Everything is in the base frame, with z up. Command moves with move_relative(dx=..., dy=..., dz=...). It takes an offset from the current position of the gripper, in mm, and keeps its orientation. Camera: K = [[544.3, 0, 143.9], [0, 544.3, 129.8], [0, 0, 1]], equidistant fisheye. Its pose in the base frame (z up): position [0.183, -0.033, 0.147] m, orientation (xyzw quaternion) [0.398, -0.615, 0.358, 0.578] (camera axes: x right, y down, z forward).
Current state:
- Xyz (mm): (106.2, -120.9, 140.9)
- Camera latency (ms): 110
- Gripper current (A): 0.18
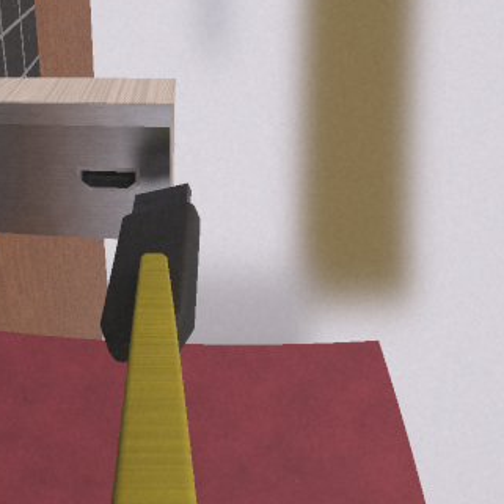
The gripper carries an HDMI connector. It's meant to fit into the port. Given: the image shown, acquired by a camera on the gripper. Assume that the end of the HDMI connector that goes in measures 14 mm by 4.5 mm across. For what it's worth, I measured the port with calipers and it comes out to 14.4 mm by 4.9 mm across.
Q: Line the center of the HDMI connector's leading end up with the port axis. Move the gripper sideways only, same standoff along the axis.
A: move_relative(dx=0.8, dy=0.0, dz=-15.0)

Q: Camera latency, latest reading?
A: 110 ms

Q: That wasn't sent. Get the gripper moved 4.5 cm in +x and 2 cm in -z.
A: move_relative(dx=45.0, dy=0.0, dz=-20.0)
